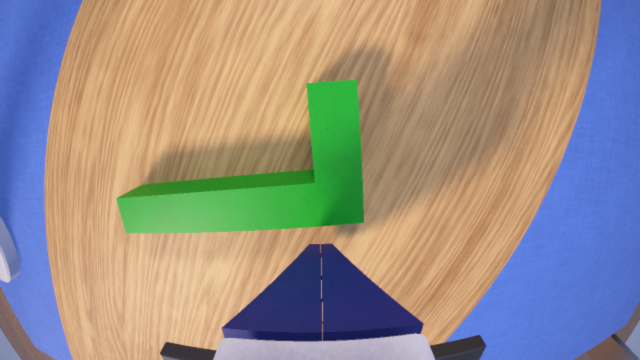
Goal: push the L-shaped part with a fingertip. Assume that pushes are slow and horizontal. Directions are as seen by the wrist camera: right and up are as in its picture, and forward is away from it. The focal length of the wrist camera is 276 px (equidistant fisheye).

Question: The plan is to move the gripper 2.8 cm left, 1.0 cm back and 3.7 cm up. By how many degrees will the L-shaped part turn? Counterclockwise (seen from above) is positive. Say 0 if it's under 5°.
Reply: 13

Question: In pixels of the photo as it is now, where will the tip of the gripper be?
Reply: (260, 185)

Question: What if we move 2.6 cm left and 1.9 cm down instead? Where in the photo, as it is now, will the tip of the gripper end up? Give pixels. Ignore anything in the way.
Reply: (270, 291)
